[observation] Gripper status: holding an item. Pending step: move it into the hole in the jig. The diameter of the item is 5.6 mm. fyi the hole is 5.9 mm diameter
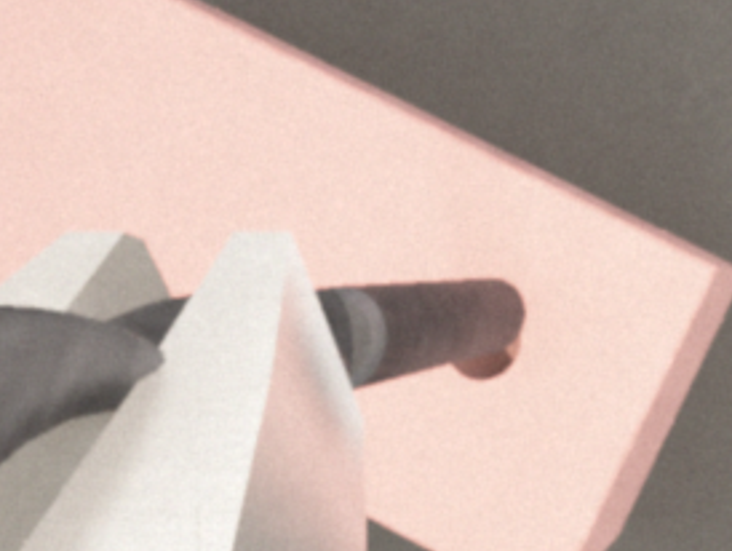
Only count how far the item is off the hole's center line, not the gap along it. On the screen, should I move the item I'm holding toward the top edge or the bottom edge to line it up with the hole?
bottom

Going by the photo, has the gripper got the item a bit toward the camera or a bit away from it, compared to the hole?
A bit toward the camera, 1.1 mm.

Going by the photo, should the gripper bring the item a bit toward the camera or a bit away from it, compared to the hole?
A bit away from the camera, 1.1 mm.

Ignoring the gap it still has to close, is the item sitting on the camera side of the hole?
Yes
